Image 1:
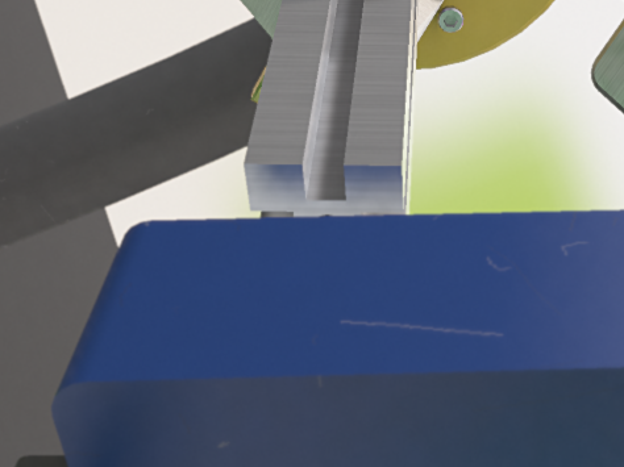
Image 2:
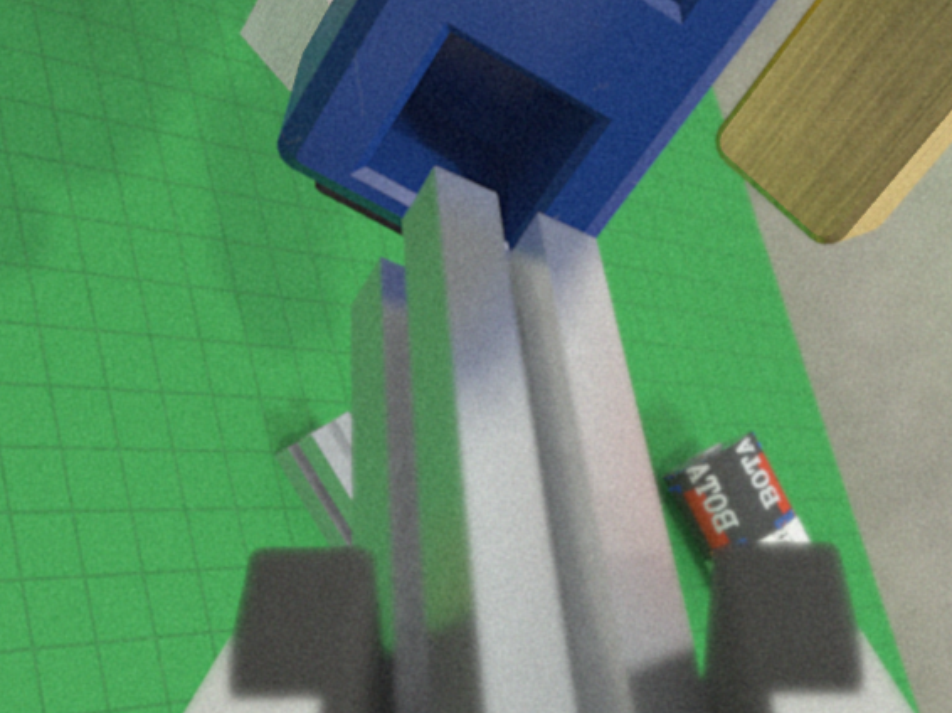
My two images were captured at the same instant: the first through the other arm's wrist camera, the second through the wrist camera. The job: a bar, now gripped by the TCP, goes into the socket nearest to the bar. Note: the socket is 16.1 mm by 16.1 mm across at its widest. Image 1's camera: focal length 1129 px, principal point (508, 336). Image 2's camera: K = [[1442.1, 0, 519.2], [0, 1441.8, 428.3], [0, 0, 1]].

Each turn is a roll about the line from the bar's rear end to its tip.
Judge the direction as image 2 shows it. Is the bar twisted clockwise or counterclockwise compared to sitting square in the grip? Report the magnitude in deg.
31° clockwise
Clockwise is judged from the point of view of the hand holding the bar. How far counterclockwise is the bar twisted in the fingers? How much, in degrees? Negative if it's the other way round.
-31
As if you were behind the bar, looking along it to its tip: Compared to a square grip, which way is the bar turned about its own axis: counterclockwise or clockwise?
clockwise
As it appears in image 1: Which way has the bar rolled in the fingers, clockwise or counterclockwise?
counterclockwise
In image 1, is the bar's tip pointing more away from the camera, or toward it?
toward
